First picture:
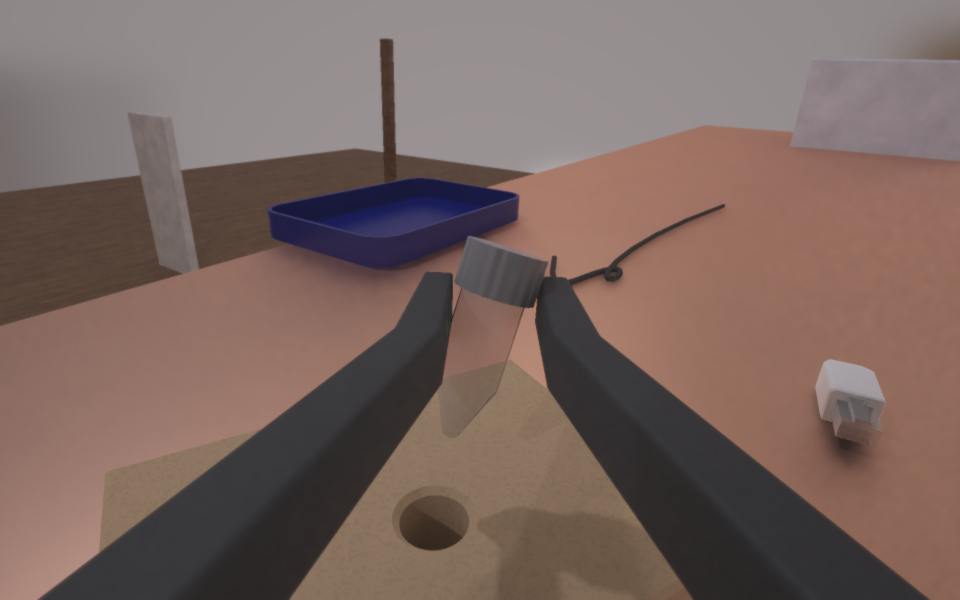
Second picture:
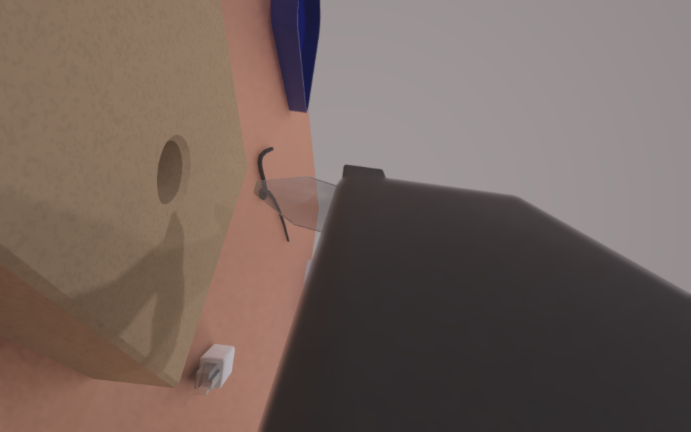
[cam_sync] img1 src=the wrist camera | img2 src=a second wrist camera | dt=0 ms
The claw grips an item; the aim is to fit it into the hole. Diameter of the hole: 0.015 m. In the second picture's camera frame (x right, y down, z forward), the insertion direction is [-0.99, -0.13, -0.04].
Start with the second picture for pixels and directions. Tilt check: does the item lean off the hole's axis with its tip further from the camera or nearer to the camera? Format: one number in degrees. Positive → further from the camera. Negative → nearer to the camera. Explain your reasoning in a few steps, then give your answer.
If it were straight, the item would be seen about 78° from end-on
It's seen about 96° from end-on
Its tail end leans 96 - 78 = 18° further from the camera, so its tip points nearer to the camera
Final answer: -18

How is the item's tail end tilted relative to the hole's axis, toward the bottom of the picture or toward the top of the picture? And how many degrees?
Down, 9°

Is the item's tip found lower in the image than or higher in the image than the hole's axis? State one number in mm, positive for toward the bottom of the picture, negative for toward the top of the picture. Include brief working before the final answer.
Tip at (255, 187), hole at (175, 173)
Gap along the axis ≈ 17.8 mm
Pushed straight in, it lands at (184, 177)
Its miss has a component of 3.1 px toward the bottom of the picture
Scale that way ≈ 4.13 px/mm
Offset = 3.1 / 4.13 = 0.8 mm
Final answer: 0.8

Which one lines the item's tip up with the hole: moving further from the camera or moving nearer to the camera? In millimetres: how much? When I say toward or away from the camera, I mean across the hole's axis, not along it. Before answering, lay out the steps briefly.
The second picture: tip at (255, 187), hole at (175, 173)
The first picture: tip at (449, 433), hole at (434, 515)
Let g be the gap along the axis, d the offset away from the second picture's camera, and s the offset downward in the second picture
s ≈ 0.8 mm
In the second picture it looks 18.5 mm out along the axis: 0.92 g + 0.39 d = 18.5
In the first picture it looks 3.1 mm across the axis (right is positive): 0.44 d + 0.9 s = 3.1
Solving: g = 17.8 mm, d = 5.4 mm
Final answer: Nearer, 5.4 mm
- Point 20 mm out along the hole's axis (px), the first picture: (434, 439)
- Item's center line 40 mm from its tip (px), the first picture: (507, 251)
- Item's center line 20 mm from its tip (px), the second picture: (328, 208)
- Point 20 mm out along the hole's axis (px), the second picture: (260, 184)
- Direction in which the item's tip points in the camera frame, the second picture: [-0.90, -0.27, -0.35]
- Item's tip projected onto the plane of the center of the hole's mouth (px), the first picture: (448, 499)
